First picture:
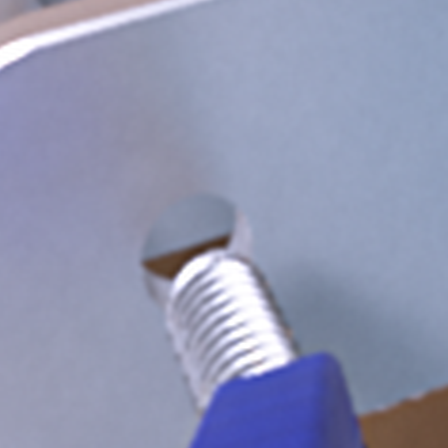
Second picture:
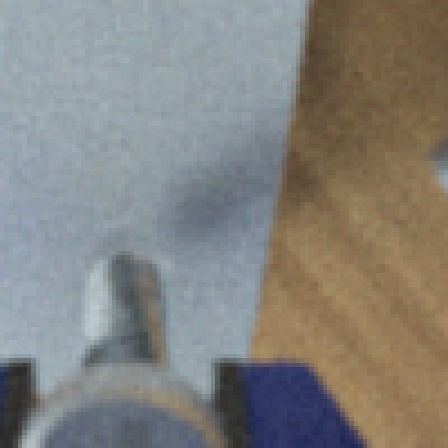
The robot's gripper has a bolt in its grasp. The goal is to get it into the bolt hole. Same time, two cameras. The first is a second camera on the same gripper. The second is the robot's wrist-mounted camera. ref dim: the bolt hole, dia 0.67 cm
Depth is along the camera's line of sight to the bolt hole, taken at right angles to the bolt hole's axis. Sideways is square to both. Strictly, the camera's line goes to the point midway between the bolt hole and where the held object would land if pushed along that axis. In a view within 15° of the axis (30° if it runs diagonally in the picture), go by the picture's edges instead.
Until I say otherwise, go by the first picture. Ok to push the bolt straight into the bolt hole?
Yes. It's lined up and straight, so guide it straight in.
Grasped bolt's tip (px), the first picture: (217, 305)
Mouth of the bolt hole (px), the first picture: (197, 255)
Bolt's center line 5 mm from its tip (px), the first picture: (237, 354)
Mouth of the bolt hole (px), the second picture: (127, 265)
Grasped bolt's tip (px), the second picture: (125, 284)
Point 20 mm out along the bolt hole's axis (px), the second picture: (126, 337)
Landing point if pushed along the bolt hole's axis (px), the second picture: (126, 265)
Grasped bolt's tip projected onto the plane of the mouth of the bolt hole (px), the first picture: (196, 253)
